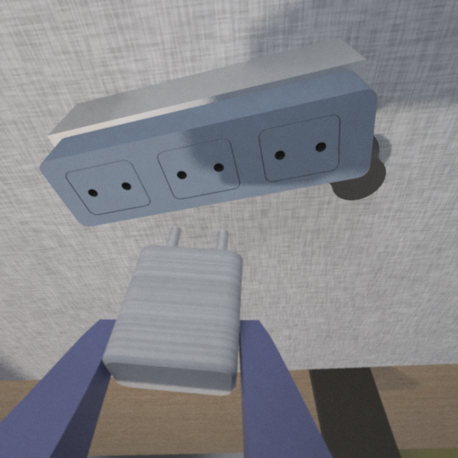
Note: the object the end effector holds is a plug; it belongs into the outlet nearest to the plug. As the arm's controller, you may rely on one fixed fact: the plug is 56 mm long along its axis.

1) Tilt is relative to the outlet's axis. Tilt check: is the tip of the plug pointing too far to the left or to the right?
right

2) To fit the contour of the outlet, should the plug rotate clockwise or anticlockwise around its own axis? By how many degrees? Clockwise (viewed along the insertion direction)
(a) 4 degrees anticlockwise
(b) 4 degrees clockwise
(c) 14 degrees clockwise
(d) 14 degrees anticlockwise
d

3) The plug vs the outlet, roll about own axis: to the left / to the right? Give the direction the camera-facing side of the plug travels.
Right

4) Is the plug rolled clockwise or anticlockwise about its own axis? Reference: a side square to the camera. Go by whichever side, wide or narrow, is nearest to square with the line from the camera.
Anticlockwise

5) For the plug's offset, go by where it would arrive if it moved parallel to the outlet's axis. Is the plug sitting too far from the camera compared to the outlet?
Yes

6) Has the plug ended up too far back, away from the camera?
Yes

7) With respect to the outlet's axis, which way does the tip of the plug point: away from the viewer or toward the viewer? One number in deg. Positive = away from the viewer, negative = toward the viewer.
-3

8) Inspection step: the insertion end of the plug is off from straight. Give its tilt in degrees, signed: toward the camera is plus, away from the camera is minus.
3°
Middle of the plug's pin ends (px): [199, 230]
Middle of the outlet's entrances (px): [200, 171]
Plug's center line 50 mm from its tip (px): [175, 356]
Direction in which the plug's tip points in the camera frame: [0.08, -0.71, 0.70]
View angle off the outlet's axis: 33 degrees
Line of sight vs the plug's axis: 47 degrees
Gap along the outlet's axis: 41 mm
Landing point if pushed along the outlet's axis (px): [204, 174]
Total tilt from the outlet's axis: 5 degrees
